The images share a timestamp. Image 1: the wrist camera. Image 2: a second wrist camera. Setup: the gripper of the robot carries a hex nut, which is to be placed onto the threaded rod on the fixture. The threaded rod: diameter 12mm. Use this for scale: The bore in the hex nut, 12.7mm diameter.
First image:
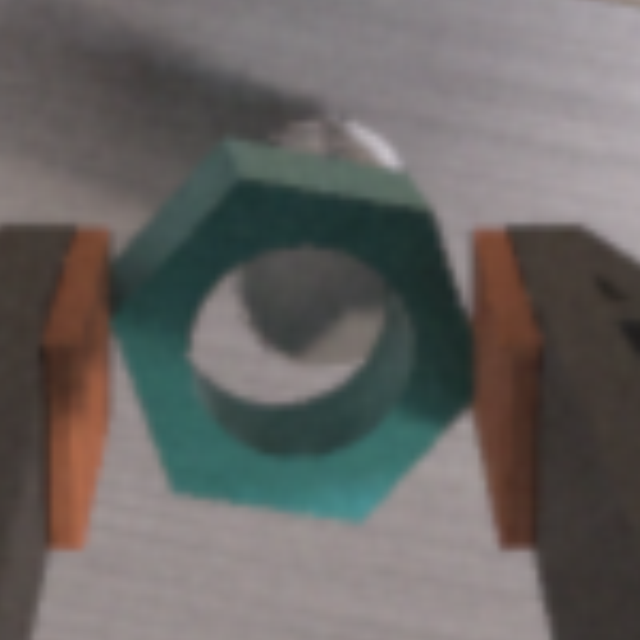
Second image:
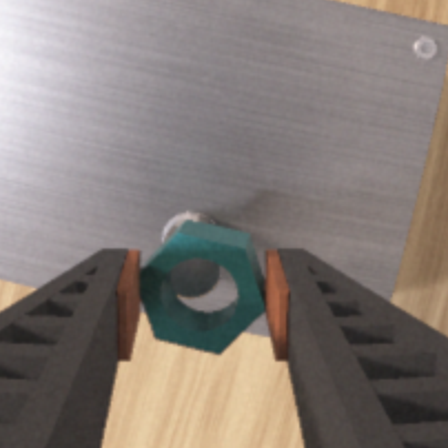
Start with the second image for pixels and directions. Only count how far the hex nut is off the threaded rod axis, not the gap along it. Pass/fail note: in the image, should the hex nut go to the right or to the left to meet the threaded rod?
To the left
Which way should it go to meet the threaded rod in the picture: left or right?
Left
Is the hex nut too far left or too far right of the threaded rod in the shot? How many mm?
Right, 2.9 mm
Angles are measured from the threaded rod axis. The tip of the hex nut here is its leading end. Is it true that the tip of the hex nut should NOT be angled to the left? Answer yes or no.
no
